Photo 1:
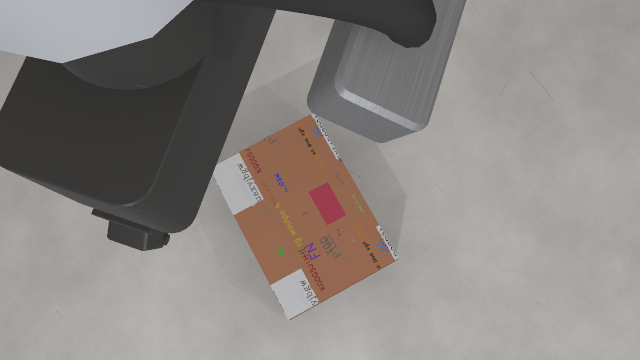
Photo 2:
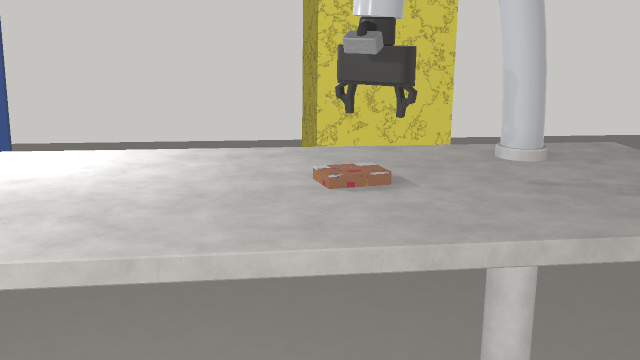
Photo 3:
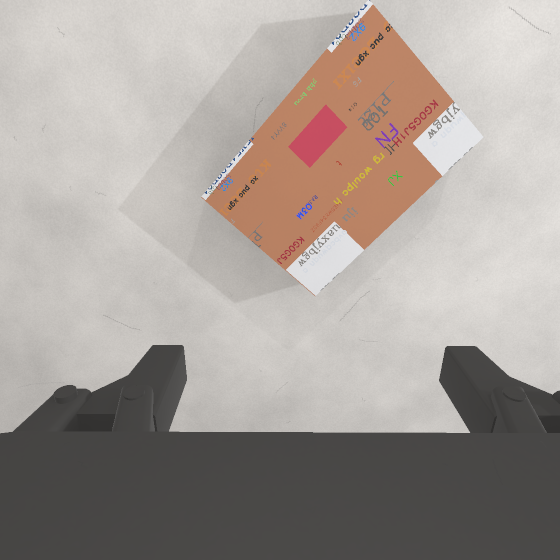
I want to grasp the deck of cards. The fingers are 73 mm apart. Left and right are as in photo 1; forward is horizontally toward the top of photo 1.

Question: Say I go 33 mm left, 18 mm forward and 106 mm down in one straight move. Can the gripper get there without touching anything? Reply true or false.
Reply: false
